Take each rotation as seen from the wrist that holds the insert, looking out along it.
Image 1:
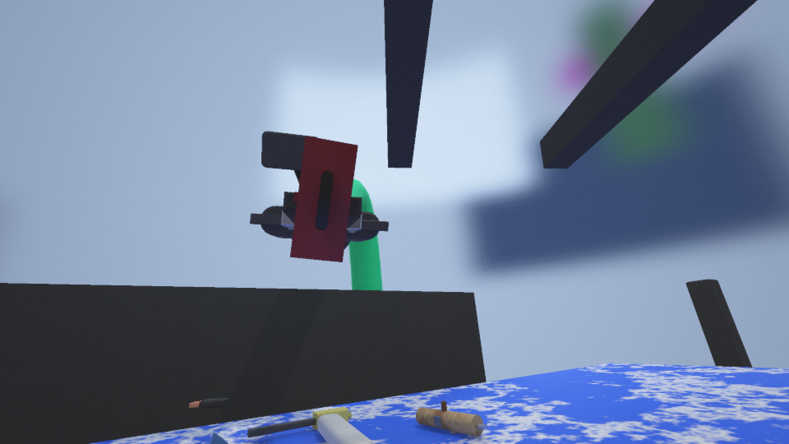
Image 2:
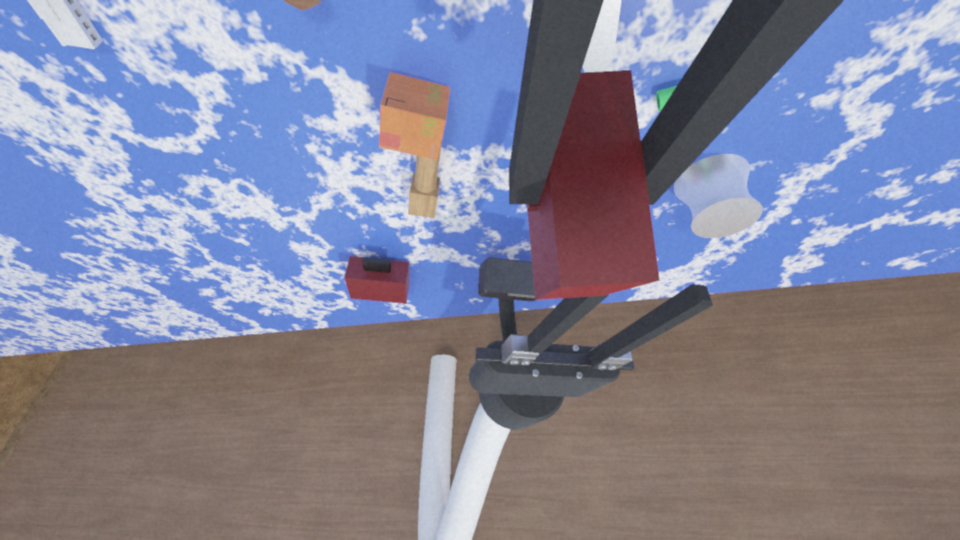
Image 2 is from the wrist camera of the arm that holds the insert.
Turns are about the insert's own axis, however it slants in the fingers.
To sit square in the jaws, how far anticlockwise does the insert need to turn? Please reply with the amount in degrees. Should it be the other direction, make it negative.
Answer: -4
